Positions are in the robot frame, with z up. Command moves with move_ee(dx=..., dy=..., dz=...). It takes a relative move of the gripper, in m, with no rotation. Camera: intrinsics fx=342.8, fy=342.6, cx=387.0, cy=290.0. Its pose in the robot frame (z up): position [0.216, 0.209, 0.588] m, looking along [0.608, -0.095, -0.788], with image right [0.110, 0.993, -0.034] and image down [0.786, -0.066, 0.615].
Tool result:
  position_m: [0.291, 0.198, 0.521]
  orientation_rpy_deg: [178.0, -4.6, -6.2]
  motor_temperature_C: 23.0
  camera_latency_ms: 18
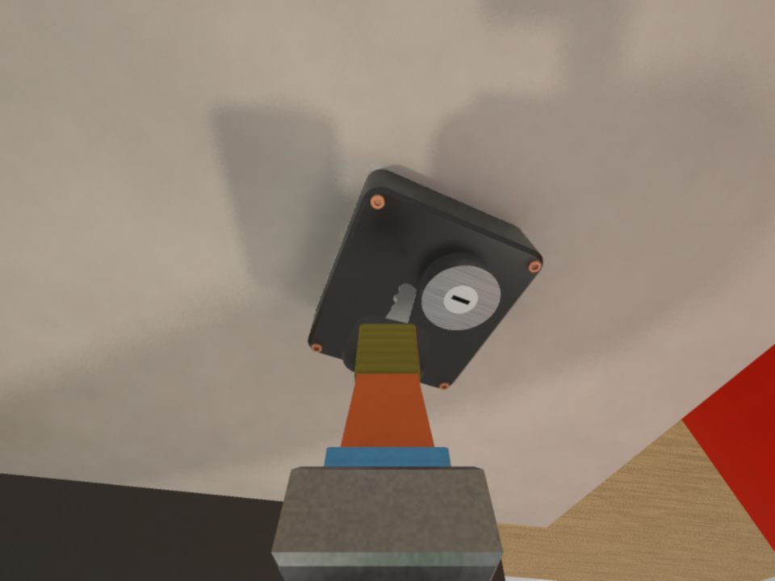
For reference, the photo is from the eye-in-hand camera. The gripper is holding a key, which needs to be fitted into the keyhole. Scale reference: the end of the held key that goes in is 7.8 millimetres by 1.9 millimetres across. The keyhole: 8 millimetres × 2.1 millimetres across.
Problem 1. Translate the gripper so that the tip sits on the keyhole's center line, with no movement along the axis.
move_ee(dx=0.010, dy=0.021, dz=0.000)
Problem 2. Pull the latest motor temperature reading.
23.0 C
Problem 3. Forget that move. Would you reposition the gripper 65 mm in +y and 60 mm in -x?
move_ee(dx=-0.060, dy=0.065, dz=0.000)
